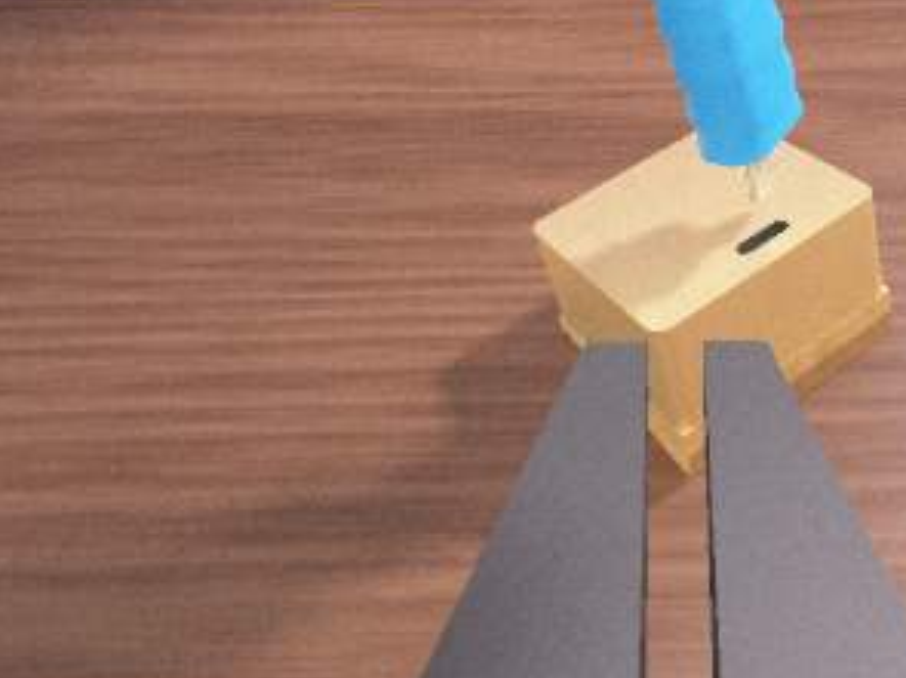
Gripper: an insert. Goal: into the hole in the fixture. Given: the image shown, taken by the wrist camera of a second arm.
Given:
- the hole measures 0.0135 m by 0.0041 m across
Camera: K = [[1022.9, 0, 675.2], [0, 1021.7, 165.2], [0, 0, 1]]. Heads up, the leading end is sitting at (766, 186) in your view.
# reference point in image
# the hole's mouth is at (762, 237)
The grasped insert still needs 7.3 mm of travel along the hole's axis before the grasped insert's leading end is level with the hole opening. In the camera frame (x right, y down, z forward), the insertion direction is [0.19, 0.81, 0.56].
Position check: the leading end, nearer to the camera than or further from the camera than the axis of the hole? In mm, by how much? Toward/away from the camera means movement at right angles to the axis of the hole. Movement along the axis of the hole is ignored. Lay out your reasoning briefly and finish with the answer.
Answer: Leading end at (766, 186), hole at (762, 237)
Gap along the axis ≈ 7.3 mm
Pushed straight in, it lands at (771, 213)
Its miss has a component of 21.5 px further from the camera
Scale that way ≈ 2.91 px/mm
Offset = 21.5 / 2.91 = 7.4 mm
Final answer: 7.4 mm further
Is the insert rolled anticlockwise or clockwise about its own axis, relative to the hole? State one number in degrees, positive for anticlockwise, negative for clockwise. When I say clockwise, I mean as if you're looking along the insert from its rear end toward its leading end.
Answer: +20
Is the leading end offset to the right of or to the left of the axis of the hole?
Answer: Right
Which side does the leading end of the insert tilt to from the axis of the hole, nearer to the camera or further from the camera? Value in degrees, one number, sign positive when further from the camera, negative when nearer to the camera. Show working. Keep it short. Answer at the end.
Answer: If it were straight, the insert would be seen about 54° from end-on
It's seen about 53° from end-on
Its rear end leans 54 - 53 = 1° nearer to the camera, so its leading end points further from the camera
Final answer: +1
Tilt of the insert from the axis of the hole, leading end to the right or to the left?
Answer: Right
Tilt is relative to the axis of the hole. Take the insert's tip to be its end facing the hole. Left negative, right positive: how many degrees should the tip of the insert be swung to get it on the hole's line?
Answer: -4°
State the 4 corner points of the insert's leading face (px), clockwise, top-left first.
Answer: (774, 169), (783, 171), (758, 203), (749, 202)
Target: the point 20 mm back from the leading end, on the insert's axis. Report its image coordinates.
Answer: (745, 109)
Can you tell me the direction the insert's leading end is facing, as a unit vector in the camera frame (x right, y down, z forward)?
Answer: [0.26, 0.78, 0.57]
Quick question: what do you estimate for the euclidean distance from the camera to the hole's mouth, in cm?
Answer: 21.5 cm
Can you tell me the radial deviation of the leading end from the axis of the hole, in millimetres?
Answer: 7.9
